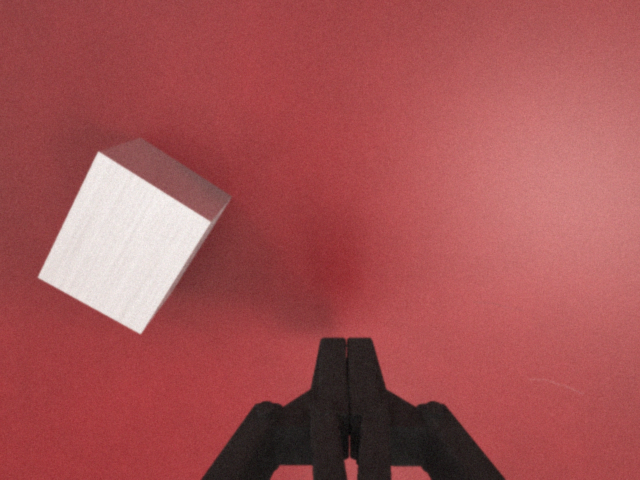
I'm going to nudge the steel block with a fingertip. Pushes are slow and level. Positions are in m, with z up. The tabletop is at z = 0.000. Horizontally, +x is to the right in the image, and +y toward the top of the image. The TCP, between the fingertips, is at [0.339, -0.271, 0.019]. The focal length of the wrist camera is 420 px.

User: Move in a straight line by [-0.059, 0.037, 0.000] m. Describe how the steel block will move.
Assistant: It slides along with almost no turn.

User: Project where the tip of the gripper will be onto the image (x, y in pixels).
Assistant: [161, 255]
